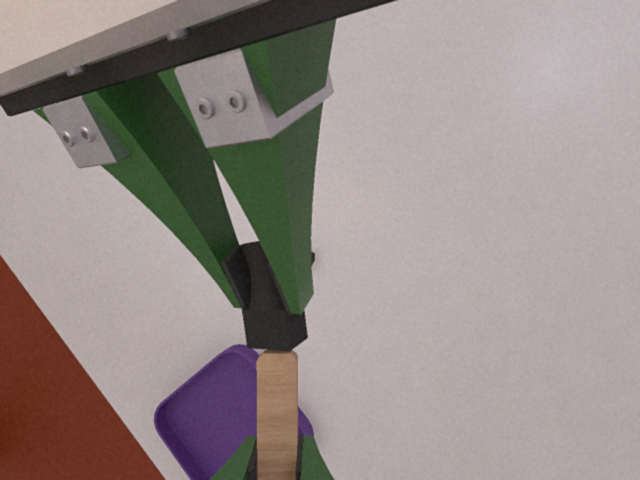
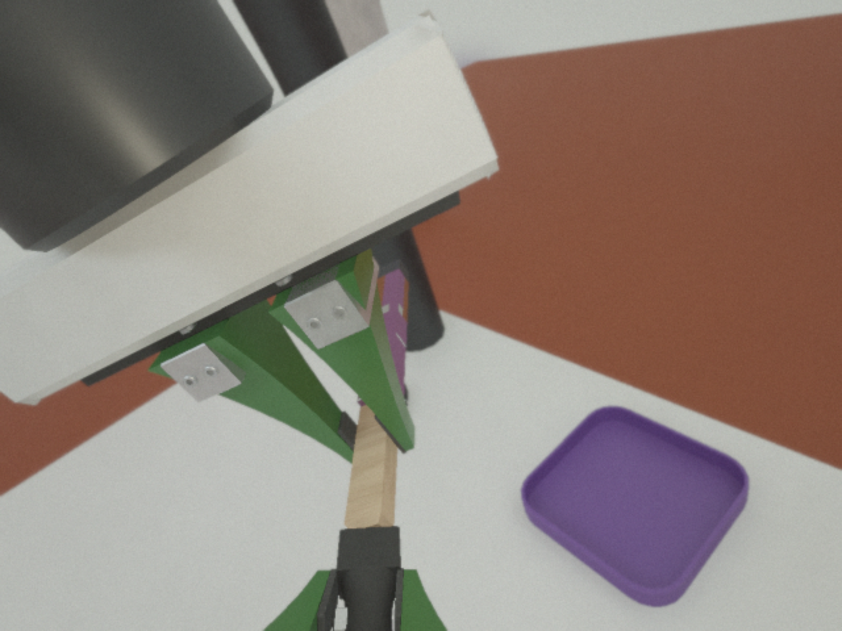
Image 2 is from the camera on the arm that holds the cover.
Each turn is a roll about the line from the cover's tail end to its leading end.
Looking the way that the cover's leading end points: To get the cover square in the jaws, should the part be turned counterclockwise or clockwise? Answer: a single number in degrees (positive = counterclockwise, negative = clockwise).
0
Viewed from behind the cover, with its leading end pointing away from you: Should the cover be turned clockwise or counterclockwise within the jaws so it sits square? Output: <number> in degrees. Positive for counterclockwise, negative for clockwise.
0
